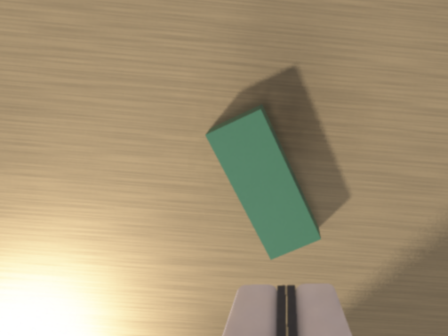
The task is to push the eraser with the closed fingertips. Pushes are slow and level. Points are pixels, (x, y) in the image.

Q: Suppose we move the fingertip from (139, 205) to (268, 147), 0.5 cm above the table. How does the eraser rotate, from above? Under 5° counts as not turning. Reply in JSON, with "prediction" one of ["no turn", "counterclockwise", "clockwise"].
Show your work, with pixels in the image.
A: In the image, it goes mostly right.
The center of mass is at (266, 185).
The push's line passes above the center of mass.
Pushing right, above the center of mass, turns it clockwise.
Answer: {"prediction": "clockwise"}
